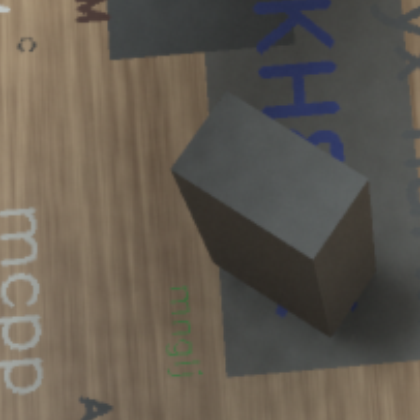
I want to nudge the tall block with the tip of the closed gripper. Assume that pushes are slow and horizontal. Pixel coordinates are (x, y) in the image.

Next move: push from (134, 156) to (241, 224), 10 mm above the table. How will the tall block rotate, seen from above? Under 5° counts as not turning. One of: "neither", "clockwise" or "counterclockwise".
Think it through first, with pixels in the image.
In the image, it goes mostly right.
The center of mass is at (283, 225). Projected to the push's height, it's at (292, 257).
The push's line passes through the center of mass.
Pushing right, through the center of mass, slides it with almost no turn.
Answer: neither
